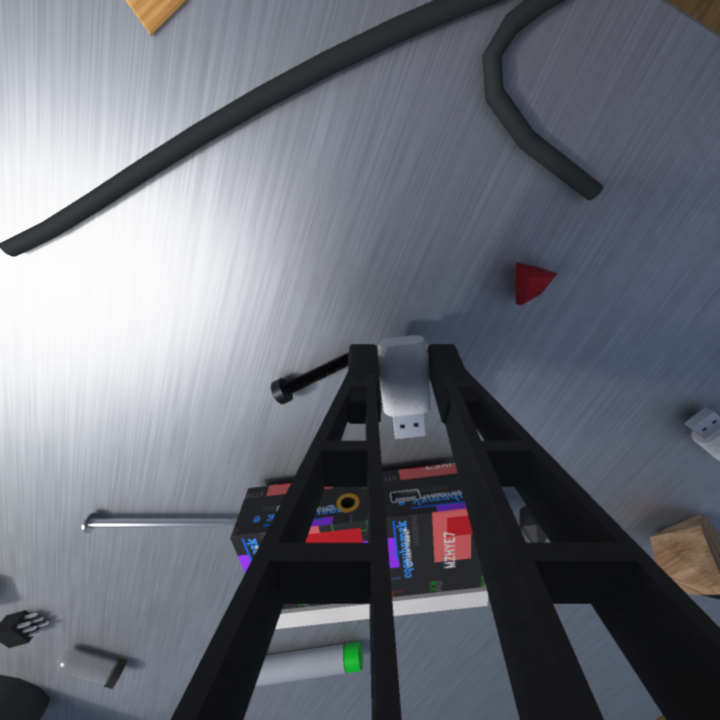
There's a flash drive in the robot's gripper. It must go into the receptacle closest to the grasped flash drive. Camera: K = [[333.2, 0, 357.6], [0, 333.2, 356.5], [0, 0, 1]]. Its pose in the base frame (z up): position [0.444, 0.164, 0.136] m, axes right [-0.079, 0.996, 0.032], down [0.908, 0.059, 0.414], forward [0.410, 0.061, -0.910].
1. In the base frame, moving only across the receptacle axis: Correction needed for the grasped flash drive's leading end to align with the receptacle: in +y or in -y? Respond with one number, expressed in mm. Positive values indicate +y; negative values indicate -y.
-3.7
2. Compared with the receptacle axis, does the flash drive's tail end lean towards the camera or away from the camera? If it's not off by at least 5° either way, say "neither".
neither
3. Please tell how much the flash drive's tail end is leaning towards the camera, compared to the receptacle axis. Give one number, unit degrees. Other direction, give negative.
-3
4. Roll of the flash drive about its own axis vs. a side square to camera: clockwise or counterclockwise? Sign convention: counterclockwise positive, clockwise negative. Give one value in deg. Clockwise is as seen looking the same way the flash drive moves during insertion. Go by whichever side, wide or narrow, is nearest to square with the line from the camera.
4
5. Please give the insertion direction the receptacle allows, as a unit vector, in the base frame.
[0.98, 0.21, 0.00]
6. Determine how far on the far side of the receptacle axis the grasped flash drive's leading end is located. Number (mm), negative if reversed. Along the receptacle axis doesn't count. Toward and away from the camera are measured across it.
-3.8
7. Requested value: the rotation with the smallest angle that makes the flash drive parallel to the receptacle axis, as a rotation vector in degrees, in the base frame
[-1, 3, 0]
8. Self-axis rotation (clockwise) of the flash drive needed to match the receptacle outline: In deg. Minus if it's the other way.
-2
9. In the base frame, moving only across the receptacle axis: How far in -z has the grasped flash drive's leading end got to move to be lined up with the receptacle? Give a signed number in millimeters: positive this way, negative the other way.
4.2
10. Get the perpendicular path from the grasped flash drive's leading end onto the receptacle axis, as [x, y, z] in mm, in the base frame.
[0.8, -3.7, -4.2]
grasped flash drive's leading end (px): [409, 434]
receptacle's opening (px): [405, 495]
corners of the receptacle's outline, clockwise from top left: [390, 492], [417, 489], [420, 498], [392, 502]
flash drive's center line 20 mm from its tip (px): [405, 390]
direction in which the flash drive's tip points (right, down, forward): [0.14, 0.92, 0.37]
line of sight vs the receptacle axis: 42°
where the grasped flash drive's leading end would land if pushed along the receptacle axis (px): [415, 502]
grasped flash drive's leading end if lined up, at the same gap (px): [398, 429]
